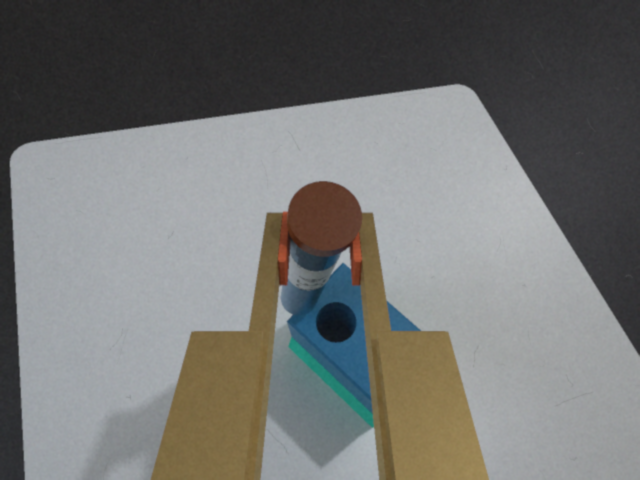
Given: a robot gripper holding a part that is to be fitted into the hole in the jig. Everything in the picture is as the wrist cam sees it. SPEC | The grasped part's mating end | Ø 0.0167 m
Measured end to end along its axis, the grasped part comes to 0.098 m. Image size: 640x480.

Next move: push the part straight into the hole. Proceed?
No. Tilt the part's rear end 6° left, pivoting on its tip. Shift the part 17 mm right and 10 mm down in the image. Then slide it straight in.
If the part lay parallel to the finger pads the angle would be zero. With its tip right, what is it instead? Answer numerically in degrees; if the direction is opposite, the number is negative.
-6
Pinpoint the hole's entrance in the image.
(336, 322)
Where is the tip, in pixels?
(298, 297)
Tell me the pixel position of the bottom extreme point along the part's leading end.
(298, 314)
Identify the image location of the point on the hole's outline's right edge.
(356, 322)
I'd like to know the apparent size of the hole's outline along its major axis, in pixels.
41 px
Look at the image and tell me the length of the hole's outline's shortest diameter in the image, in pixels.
40 px
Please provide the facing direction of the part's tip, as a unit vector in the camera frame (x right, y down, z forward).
[-0.11, 0.34, 0.93]
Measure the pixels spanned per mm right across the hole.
2.2
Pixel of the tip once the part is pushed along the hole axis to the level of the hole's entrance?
(299, 301)
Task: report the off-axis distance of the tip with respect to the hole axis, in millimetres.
20 mm
